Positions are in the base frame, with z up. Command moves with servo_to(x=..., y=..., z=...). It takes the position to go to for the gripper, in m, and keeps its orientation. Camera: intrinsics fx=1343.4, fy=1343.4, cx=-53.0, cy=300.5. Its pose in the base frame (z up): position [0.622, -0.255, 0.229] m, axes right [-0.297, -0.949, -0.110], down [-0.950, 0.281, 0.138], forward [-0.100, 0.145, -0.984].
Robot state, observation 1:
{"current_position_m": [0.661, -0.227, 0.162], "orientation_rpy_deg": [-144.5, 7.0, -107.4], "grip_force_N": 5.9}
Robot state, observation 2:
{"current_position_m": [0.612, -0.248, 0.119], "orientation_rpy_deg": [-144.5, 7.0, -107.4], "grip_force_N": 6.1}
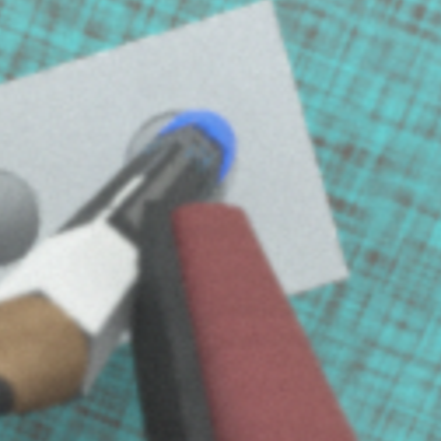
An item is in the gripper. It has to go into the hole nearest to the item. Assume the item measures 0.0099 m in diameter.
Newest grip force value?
6.1 N

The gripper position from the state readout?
[0.612, -0.248, 0.119]
